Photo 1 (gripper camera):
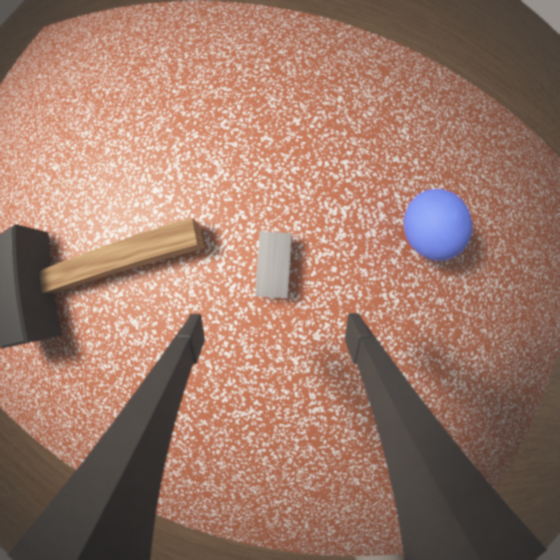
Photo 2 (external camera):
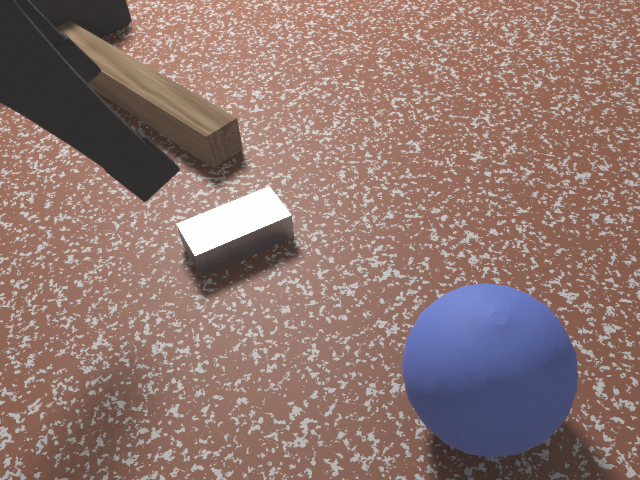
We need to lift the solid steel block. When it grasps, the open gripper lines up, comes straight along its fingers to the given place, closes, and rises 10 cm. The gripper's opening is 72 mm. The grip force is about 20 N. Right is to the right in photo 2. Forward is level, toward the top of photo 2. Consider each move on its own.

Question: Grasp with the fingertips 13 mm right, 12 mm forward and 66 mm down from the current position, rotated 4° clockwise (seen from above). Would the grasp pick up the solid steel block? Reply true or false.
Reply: false

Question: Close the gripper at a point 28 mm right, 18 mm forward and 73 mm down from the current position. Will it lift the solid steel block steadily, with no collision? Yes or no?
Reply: Yes

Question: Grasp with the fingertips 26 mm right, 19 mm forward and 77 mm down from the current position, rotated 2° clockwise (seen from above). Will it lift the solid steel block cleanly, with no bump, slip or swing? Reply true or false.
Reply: true

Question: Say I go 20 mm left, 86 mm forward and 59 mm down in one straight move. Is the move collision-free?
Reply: Yes.

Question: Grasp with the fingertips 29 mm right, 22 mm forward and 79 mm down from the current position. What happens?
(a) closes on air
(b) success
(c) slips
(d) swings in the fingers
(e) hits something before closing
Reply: b

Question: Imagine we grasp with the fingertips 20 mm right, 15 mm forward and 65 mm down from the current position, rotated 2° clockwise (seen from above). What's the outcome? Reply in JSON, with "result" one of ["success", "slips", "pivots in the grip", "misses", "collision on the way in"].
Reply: {"result": "misses"}

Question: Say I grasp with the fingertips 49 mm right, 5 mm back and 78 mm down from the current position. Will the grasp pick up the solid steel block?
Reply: No.

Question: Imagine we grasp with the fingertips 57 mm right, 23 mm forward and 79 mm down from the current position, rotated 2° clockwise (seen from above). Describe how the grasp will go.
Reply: It's held firmly, and lifts cleanly.

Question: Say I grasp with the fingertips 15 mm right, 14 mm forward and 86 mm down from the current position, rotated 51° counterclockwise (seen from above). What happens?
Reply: A finger hits the table on the way in.

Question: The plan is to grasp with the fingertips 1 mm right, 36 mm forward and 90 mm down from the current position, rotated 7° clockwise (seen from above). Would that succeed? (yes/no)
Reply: no
